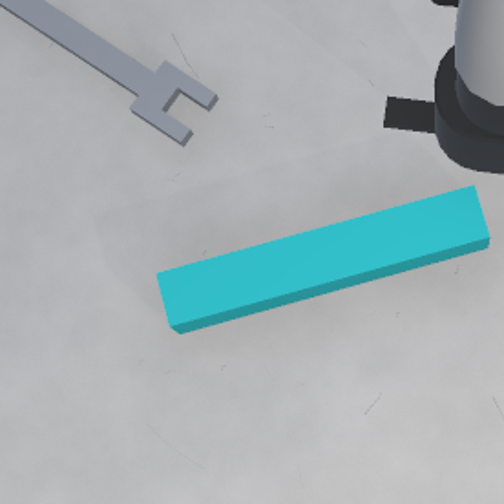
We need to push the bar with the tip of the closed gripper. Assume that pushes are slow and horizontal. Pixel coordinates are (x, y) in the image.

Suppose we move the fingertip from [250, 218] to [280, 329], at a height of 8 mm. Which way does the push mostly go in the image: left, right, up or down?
down

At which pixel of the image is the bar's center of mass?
[325, 260]

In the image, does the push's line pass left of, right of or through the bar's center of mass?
Left of it

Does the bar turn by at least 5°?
Yes
